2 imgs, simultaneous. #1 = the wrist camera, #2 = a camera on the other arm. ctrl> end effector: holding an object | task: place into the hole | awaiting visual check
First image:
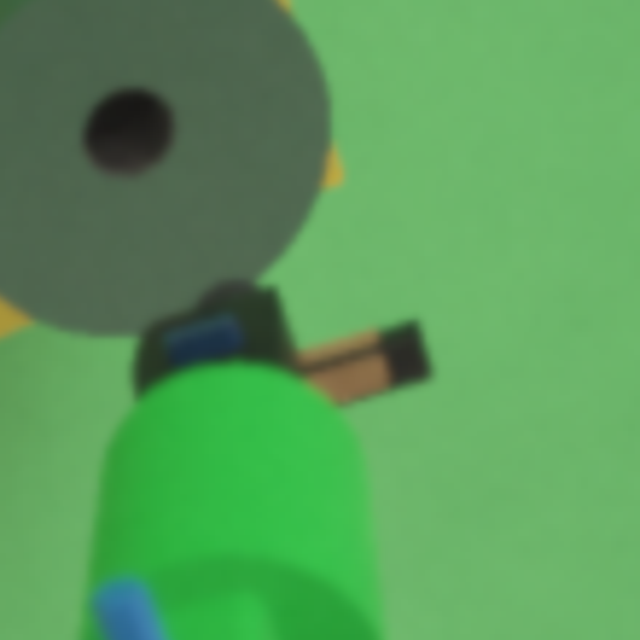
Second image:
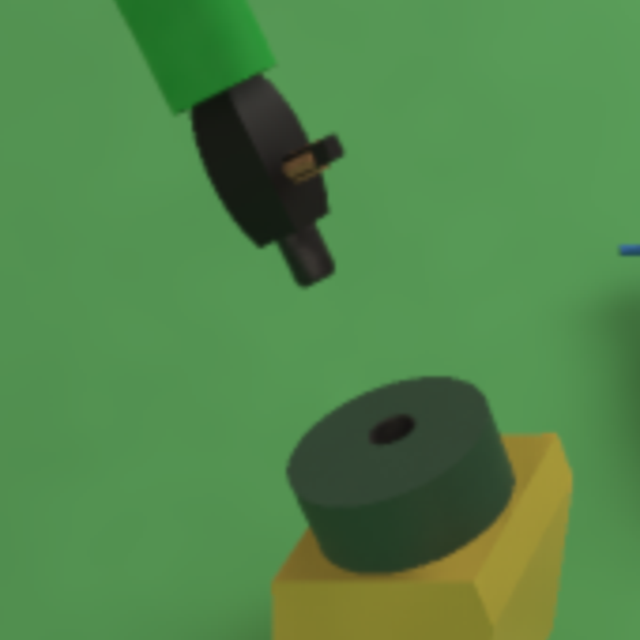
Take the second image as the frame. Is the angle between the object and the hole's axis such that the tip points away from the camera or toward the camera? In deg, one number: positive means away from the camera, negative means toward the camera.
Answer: -20
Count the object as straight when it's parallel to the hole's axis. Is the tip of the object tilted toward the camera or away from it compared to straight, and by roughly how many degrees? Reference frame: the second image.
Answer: Toward the camera, 20°
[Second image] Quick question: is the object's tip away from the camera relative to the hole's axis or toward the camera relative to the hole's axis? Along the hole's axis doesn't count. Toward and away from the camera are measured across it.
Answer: toward
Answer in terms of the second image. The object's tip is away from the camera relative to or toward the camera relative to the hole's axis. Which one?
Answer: toward
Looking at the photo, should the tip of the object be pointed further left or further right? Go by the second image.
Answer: It should be pointed further left.
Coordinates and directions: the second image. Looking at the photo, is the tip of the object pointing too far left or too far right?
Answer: It's pointing too far right.
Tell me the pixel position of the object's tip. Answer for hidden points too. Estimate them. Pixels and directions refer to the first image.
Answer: (236, 316)
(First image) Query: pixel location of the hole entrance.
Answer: (129, 133)
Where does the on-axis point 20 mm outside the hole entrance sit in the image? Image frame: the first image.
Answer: (222, 277)
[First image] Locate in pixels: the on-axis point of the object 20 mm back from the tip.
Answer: (234, 463)
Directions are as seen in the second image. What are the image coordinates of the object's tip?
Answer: (319, 280)
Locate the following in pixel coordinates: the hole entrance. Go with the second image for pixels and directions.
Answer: (392, 429)
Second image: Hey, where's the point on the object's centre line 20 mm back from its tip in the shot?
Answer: (238, 117)
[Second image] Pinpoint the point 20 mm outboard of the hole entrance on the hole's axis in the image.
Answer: (333, 291)
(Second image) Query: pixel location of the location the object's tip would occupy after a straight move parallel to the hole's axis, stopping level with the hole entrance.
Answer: (385, 436)
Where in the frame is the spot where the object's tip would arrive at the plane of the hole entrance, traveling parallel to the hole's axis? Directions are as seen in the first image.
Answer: (131, 151)
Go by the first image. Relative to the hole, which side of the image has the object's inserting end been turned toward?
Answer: Right
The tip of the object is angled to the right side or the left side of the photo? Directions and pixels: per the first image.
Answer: It is angled to the right side.
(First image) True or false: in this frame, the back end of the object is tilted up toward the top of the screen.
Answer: True
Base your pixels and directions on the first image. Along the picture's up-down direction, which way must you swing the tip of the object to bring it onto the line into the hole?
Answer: Upward
